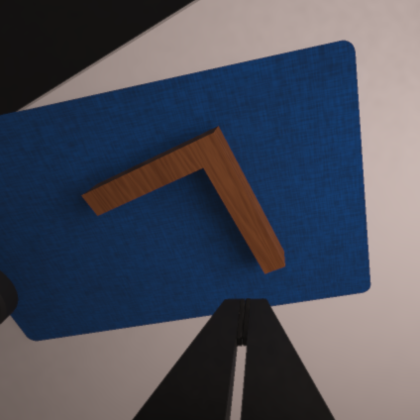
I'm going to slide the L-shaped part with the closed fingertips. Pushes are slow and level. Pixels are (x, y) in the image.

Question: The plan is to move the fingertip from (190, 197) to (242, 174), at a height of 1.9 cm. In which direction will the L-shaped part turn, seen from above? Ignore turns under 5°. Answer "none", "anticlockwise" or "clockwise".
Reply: none
